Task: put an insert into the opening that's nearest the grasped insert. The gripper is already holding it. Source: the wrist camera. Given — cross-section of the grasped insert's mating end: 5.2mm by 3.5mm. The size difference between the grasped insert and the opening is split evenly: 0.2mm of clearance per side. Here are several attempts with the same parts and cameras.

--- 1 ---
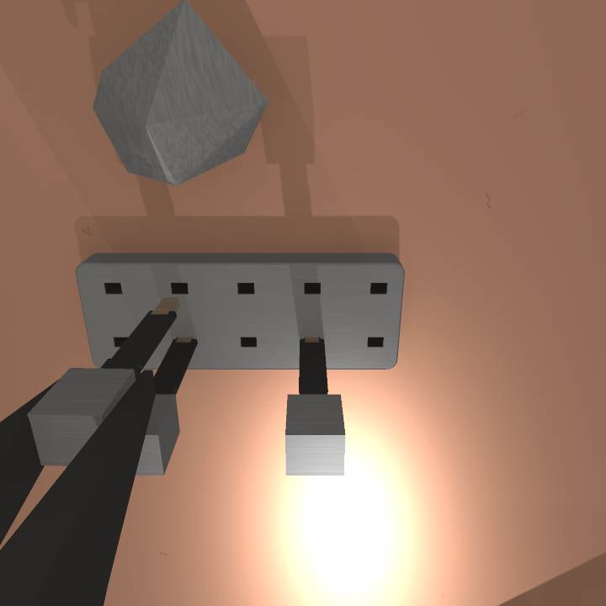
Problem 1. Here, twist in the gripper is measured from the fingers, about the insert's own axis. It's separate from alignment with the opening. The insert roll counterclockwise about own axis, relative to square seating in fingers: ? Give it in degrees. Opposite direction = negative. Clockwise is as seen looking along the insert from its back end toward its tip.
0
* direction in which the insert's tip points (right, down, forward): [0.04, -0.40, 0.92]

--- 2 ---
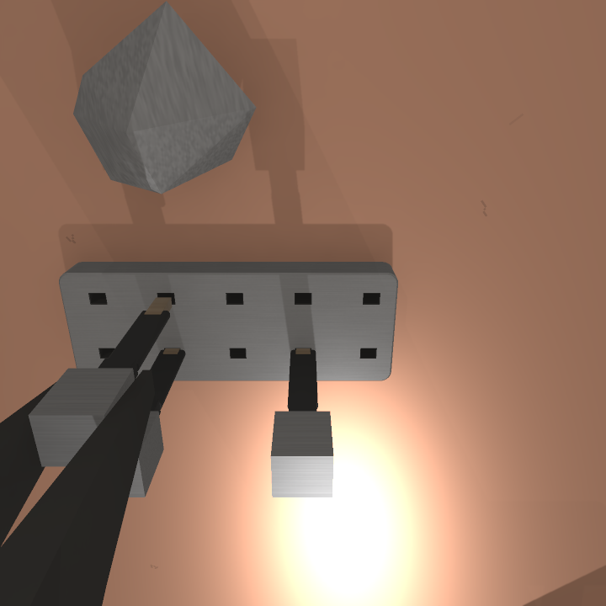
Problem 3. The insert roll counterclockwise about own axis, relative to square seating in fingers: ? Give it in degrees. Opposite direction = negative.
0
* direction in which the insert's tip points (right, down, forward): [0.00, -0.40, 0.92]
